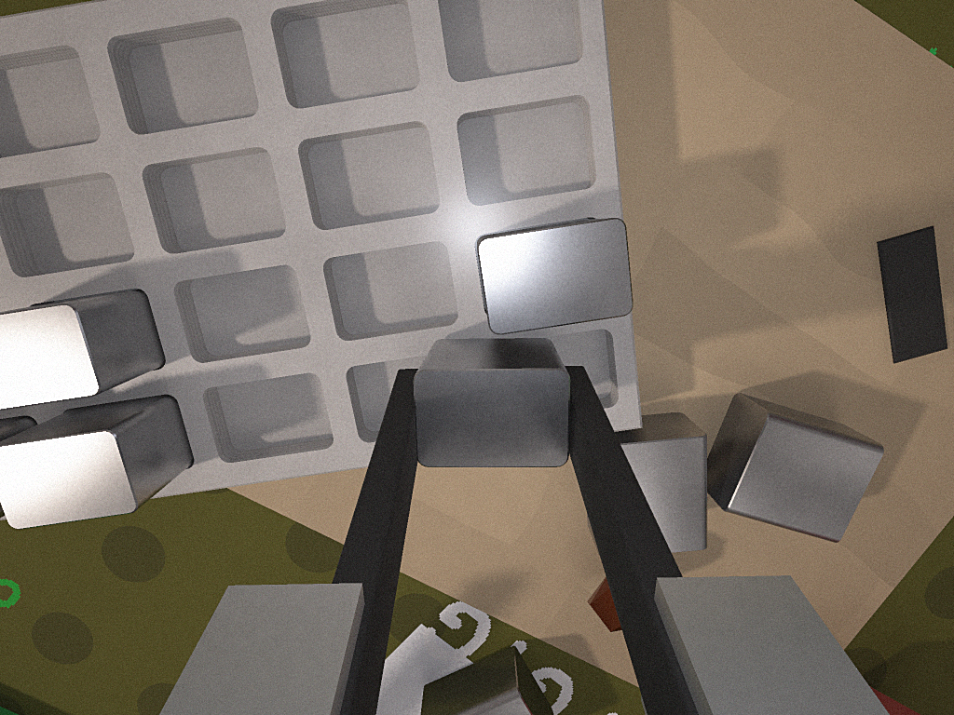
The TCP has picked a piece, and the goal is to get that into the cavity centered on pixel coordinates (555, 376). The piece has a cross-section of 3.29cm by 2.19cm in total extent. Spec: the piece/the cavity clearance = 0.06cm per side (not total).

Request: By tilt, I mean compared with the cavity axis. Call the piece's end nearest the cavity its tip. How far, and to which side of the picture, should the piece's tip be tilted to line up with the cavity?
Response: 2° to the left
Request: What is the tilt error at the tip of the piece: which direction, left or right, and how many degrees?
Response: Right, 2°
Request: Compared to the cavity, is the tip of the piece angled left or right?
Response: Right.
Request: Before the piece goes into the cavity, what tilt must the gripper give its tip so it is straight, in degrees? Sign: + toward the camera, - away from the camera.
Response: +2°
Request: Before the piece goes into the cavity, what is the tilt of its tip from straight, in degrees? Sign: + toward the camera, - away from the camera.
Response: -2°
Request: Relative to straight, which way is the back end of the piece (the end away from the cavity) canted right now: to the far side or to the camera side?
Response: Camera side
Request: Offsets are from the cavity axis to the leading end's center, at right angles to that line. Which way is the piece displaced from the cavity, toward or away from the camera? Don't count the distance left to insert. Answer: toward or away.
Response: toward
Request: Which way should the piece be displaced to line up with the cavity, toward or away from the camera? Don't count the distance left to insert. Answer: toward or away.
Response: away
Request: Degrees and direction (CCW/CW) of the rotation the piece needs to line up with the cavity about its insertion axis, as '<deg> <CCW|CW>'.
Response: 8 CCW
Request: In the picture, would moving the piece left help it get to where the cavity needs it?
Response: No
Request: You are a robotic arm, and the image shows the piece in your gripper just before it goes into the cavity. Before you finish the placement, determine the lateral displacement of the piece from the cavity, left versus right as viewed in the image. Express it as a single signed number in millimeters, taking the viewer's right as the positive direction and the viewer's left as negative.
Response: -16.5 mm
